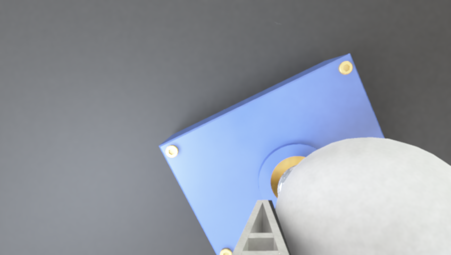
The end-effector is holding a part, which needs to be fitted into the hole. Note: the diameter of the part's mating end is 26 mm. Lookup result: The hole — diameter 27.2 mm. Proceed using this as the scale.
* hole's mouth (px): [296, 181]
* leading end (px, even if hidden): [303, 190]
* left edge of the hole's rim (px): [270, 181]
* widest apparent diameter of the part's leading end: 50 px
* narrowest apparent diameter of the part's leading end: 49 px
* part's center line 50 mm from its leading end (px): [357, 223]
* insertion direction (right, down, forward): [0.00, -0.14, 0.99]
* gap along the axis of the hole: 12.1 mm
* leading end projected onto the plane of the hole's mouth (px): [296, 181]
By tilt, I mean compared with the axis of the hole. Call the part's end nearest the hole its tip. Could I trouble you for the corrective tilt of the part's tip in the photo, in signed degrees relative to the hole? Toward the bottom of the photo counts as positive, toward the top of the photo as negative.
-11°
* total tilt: 11 degrees
